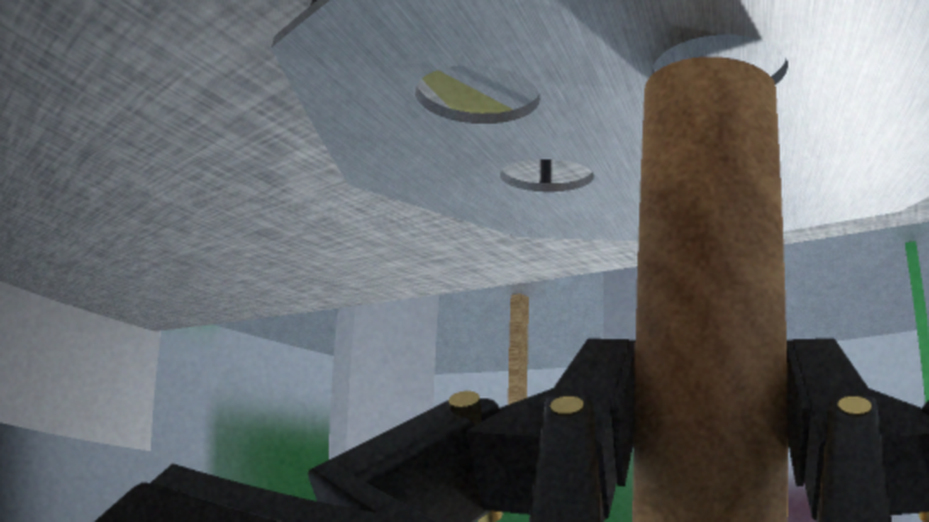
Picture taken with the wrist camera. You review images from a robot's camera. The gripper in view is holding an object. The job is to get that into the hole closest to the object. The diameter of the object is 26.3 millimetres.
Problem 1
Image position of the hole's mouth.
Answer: (720, 71)

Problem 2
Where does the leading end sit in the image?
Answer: (710, 92)

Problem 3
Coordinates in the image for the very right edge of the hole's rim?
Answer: (787, 67)

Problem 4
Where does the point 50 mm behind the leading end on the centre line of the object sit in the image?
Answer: (711, 347)

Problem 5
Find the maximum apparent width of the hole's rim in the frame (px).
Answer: 136 px

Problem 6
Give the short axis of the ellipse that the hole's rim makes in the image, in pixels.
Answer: 66 px

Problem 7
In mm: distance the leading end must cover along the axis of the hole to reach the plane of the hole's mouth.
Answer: 5.3 mm

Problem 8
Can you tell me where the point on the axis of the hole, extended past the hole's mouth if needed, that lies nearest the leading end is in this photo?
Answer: (722, 94)

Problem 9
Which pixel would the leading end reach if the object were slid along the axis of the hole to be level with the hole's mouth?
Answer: (708, 69)

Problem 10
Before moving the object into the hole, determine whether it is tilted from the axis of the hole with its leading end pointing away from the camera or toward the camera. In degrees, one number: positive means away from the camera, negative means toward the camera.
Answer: 3

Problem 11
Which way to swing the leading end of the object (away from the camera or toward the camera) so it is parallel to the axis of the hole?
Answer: toward

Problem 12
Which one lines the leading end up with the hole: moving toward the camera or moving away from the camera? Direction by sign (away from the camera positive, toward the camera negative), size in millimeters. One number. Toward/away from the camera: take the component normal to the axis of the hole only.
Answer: 1.0

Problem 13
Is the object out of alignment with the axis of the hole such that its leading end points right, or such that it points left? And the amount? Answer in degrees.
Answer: right, 3°

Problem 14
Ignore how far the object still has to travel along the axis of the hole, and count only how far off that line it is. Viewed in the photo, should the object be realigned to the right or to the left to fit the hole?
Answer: Right
